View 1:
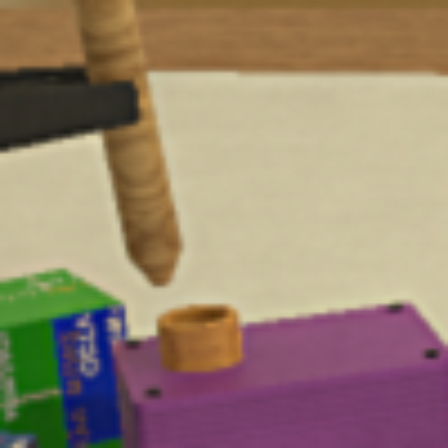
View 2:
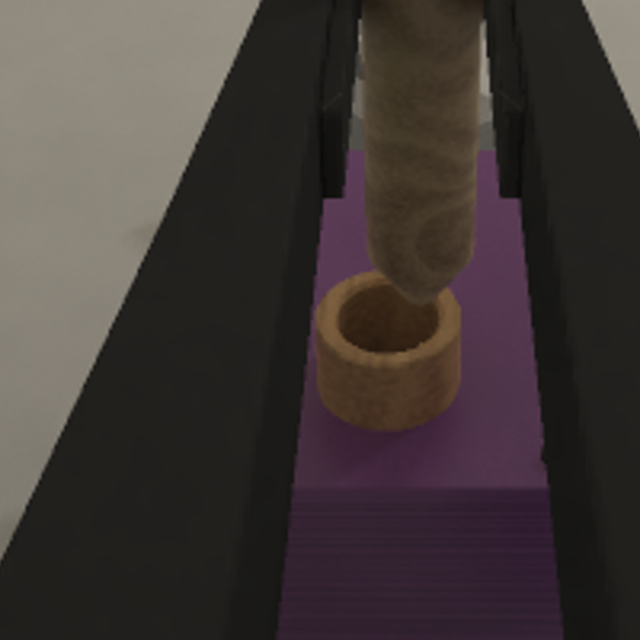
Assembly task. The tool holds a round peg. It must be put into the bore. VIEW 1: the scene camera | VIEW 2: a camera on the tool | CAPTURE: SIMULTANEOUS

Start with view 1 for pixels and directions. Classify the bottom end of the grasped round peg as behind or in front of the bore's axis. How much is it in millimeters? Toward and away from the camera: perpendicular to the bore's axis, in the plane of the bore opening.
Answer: In front, 6 mm
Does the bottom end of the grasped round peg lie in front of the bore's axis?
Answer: Yes
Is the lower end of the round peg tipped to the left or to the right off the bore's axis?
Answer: Right
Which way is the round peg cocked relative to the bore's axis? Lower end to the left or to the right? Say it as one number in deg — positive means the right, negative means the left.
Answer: +5
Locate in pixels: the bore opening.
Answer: (197, 315)
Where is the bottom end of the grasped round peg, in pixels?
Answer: (162, 284)
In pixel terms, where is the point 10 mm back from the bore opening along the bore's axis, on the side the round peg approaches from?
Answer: (193, 278)
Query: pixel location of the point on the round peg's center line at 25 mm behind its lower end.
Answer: (142, 190)
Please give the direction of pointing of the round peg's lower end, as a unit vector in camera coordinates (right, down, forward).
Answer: [0.16, 0.93, 0.34]
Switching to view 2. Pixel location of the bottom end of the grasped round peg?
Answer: (420, 292)
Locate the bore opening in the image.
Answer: (388, 314)
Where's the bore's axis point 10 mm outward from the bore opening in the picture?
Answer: (387, 258)
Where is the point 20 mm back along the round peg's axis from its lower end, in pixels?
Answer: (420, 178)
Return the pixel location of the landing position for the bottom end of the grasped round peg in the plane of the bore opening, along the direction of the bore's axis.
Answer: (419, 355)
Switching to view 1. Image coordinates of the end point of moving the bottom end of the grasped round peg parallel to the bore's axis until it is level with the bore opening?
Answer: (166, 325)
